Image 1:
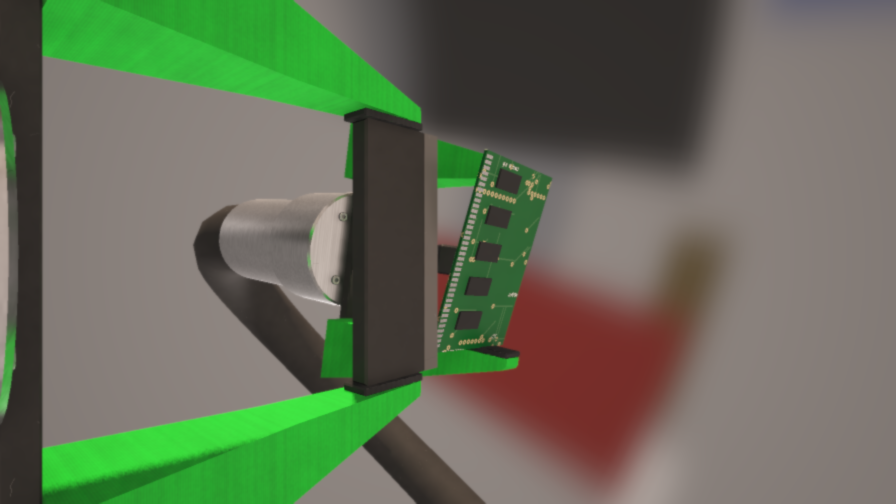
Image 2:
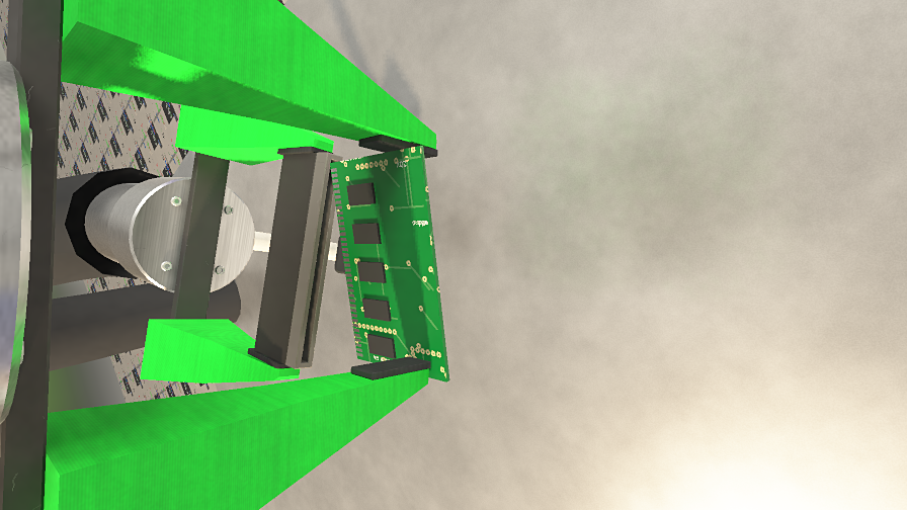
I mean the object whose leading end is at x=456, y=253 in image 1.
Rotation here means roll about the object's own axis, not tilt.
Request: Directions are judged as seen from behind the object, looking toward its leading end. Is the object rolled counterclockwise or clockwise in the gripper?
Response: counterclockwise
